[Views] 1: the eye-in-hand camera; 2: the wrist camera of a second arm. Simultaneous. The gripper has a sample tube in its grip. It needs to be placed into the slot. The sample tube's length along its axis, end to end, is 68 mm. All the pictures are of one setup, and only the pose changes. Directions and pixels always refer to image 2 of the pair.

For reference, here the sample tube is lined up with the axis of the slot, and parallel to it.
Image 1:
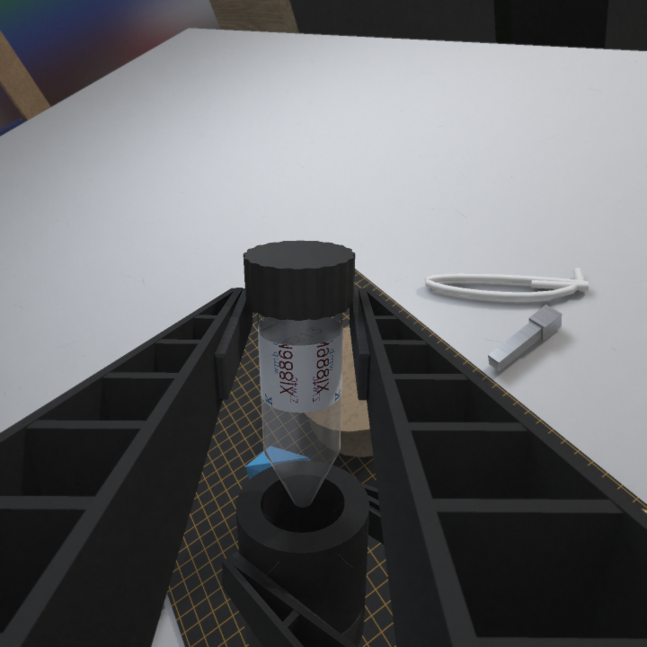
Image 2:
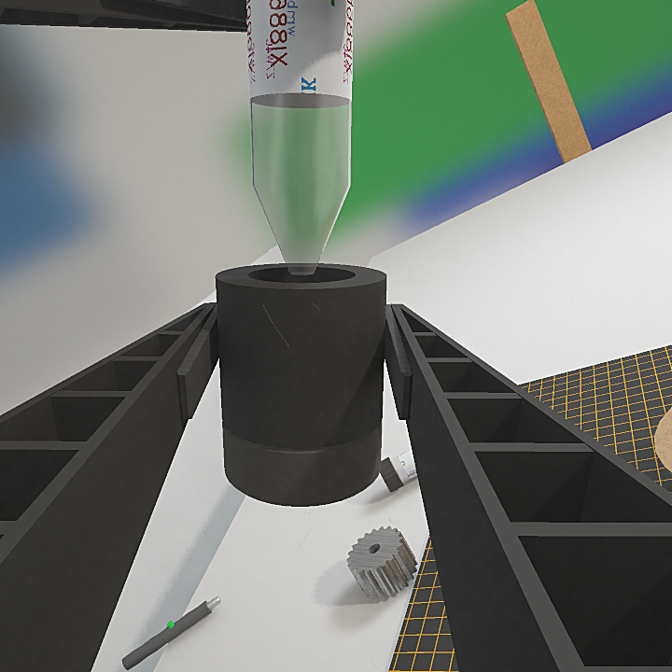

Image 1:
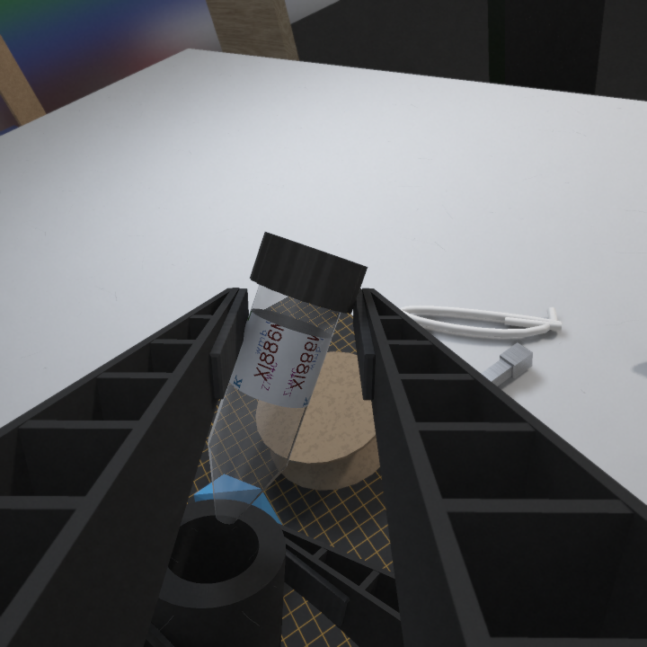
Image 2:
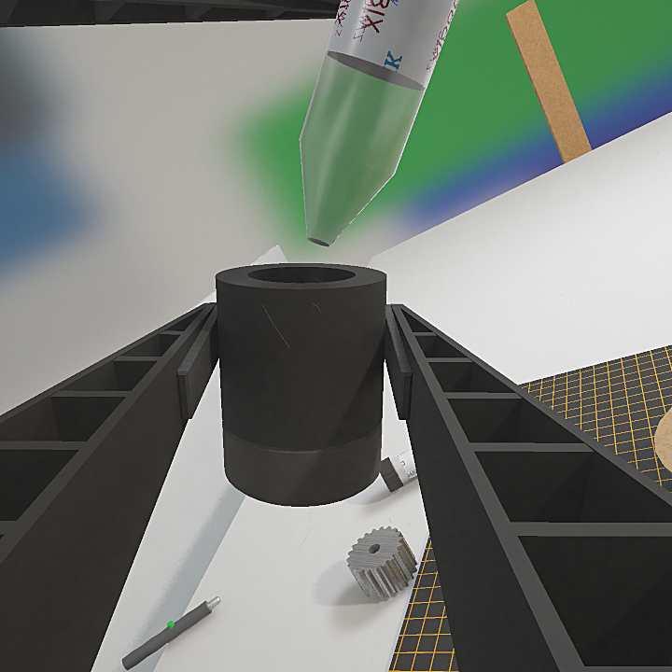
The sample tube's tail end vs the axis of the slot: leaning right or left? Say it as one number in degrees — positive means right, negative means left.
18
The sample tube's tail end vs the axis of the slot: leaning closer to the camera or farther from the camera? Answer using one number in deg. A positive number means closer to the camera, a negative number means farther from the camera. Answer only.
6
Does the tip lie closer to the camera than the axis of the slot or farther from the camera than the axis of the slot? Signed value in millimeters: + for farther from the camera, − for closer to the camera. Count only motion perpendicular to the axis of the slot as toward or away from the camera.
-1.0
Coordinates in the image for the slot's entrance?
(301, 274)

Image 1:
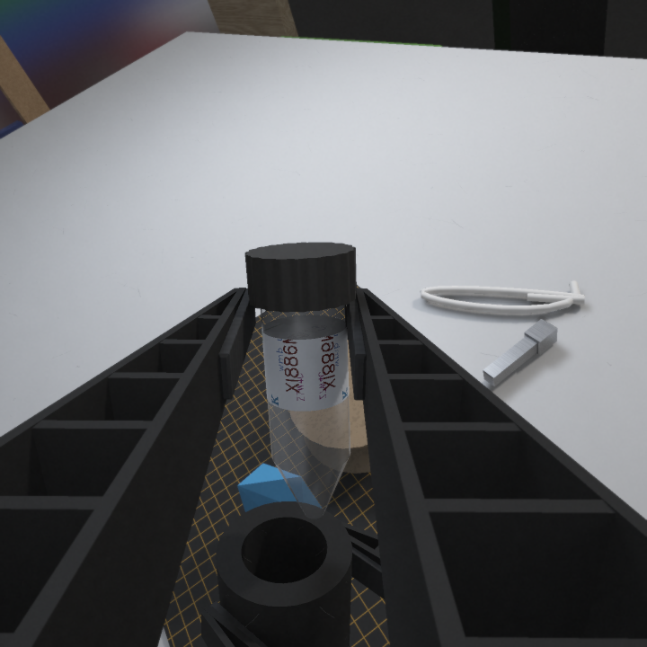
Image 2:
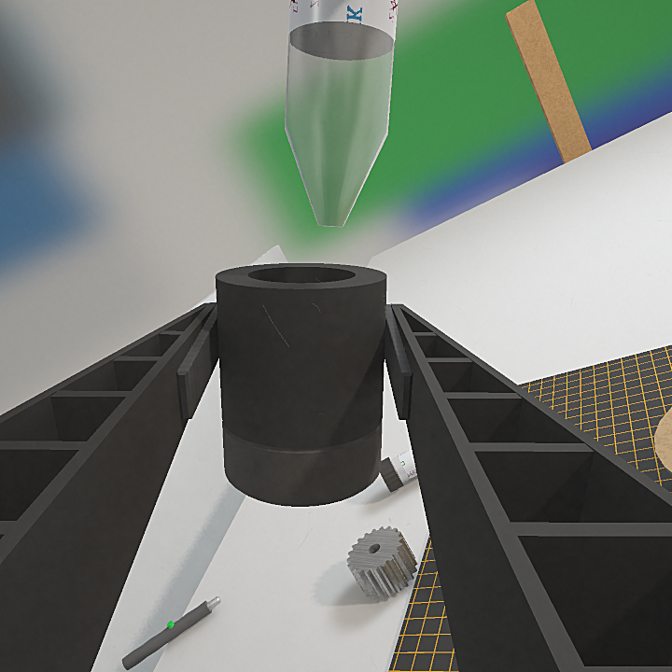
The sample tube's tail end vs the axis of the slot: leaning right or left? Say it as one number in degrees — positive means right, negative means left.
3
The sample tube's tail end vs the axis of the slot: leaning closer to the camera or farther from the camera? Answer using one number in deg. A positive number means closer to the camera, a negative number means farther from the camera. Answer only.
-6
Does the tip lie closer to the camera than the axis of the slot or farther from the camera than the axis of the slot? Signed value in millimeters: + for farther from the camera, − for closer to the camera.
-5.5
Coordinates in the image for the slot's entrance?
(301, 274)

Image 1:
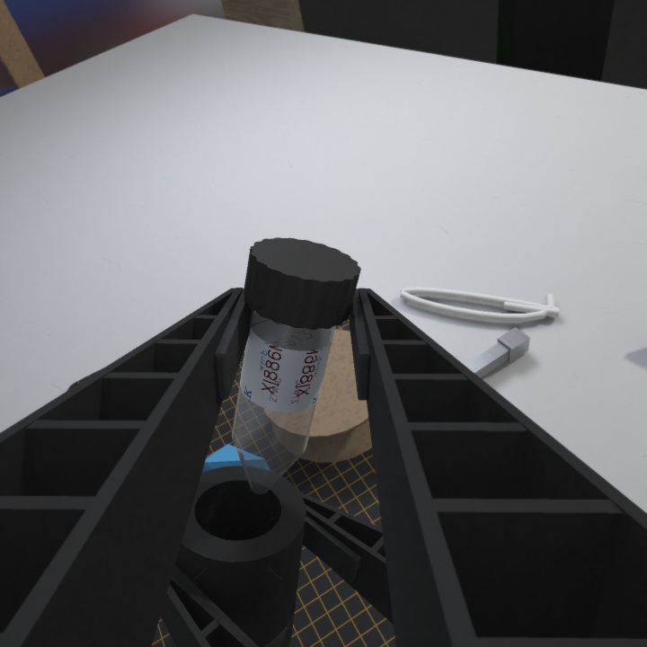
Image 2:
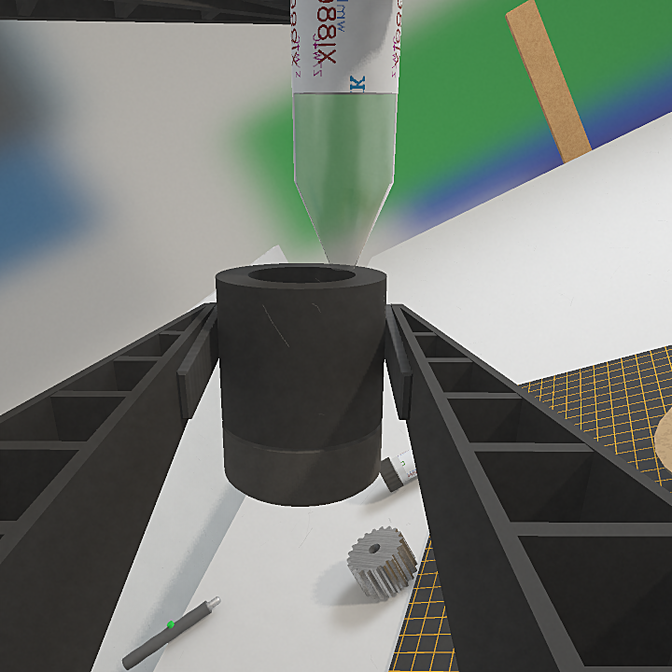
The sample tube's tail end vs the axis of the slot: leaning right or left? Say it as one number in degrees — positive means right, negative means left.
0
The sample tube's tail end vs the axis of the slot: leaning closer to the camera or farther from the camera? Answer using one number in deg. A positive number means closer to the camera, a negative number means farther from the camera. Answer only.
7
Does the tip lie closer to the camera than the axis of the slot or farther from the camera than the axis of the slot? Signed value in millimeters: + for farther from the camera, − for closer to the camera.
0.6
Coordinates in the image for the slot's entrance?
(301, 274)

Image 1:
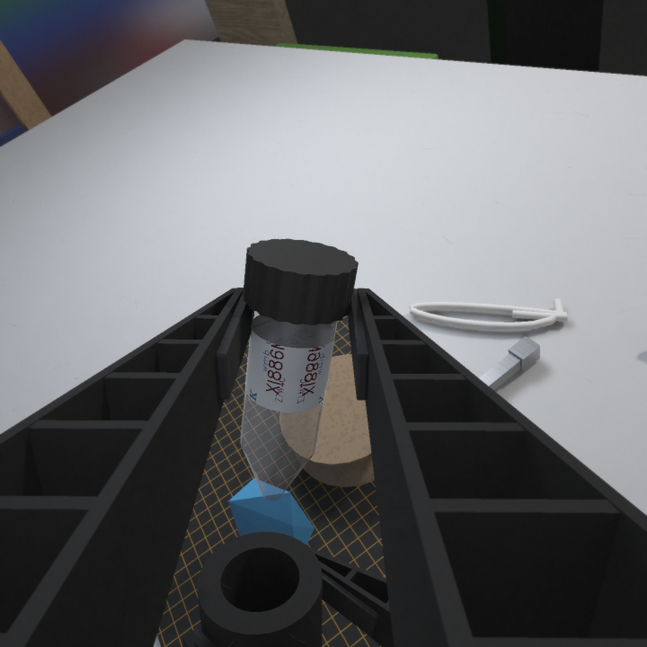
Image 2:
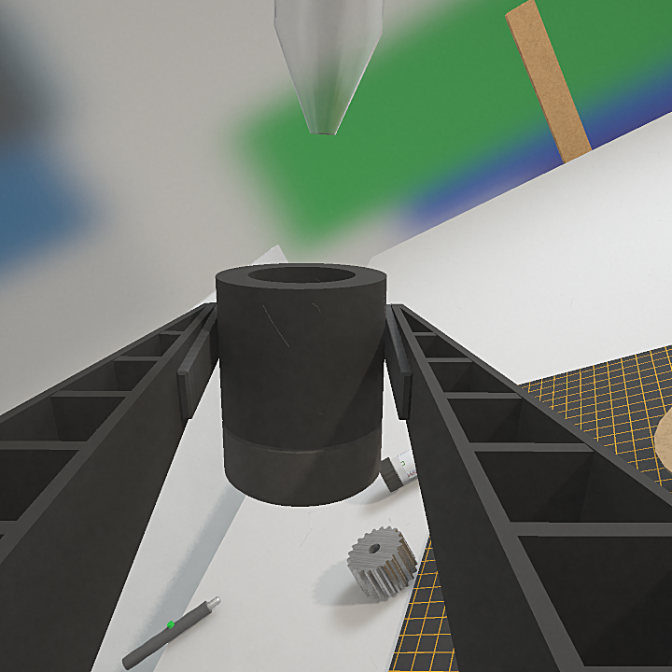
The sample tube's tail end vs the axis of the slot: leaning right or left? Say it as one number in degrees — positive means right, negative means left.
3
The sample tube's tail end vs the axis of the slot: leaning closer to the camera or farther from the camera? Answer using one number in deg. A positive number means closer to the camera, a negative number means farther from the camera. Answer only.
8
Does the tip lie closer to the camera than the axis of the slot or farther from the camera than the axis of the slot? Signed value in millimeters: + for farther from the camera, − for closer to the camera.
-1.8
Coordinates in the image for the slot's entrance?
(301, 274)

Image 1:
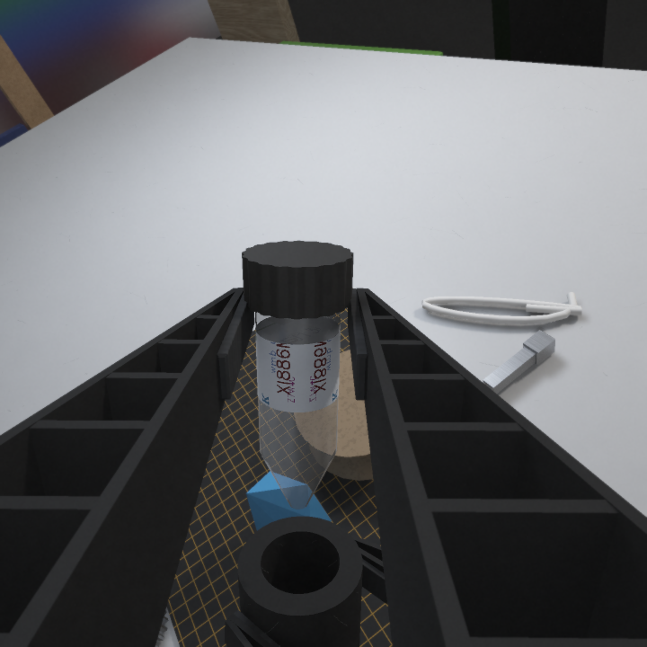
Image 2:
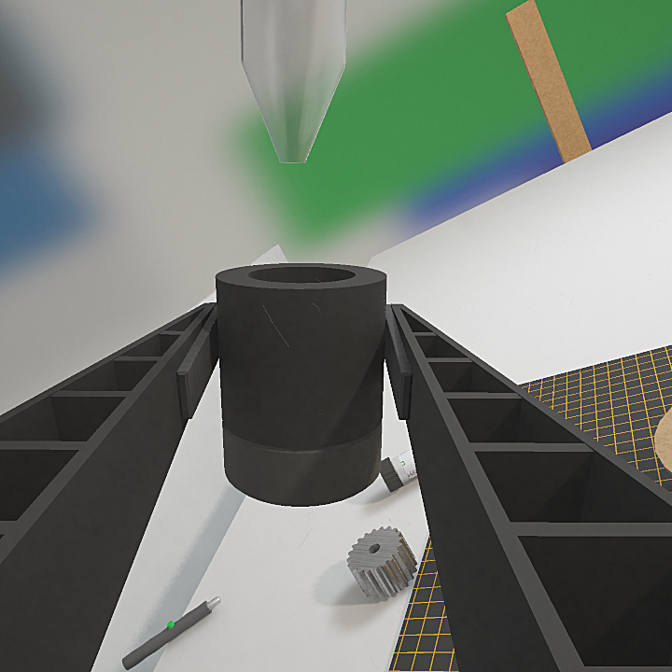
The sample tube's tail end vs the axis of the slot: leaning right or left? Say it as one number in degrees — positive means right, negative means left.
1
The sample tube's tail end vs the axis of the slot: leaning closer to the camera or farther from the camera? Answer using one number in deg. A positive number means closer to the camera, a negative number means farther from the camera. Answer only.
0
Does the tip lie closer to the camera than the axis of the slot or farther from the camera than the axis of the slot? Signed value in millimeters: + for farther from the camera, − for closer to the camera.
-1.1
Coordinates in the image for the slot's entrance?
(301, 274)
